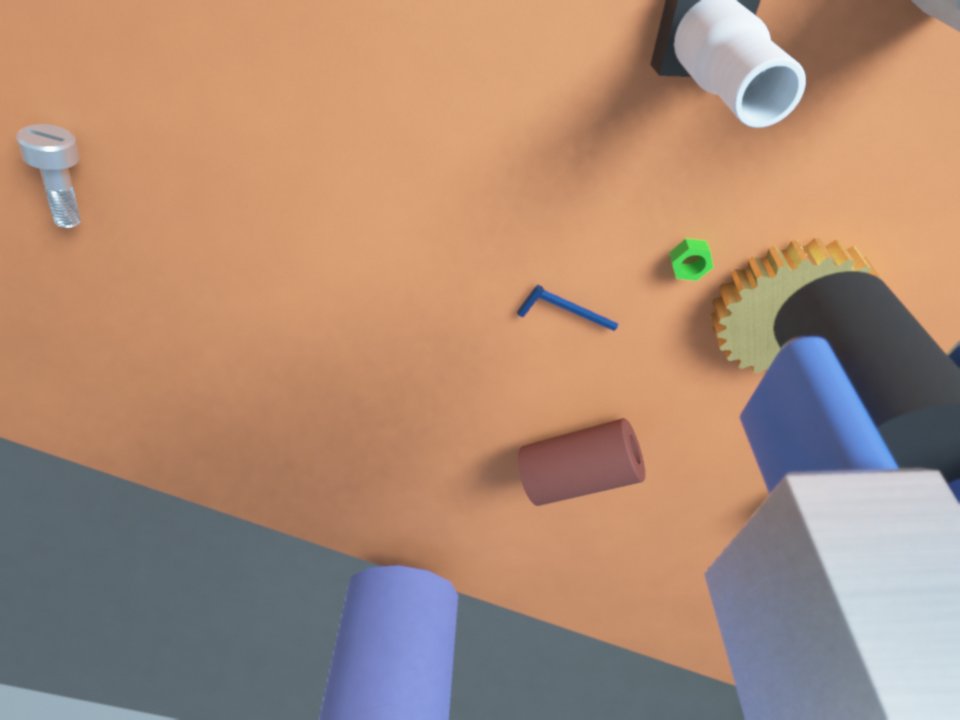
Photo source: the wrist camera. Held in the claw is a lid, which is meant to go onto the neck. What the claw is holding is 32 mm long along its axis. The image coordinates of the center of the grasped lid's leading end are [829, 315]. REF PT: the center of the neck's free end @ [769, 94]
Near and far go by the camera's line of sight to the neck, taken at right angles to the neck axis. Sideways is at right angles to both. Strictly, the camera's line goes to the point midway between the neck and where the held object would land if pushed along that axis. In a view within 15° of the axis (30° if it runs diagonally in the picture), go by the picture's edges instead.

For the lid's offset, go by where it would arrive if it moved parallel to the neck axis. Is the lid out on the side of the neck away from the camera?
Yes
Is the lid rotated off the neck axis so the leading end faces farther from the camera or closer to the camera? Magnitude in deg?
6° farther
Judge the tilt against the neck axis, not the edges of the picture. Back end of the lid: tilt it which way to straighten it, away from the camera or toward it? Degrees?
Away from the camera, 6°
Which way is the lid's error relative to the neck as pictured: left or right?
Left
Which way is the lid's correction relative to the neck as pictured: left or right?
Right
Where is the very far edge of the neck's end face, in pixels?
[786, 116]
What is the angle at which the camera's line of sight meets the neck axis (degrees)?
33
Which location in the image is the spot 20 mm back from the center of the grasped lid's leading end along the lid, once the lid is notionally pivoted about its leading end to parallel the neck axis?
[889, 399]
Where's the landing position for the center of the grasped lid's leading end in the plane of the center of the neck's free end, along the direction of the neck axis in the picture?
[741, 189]
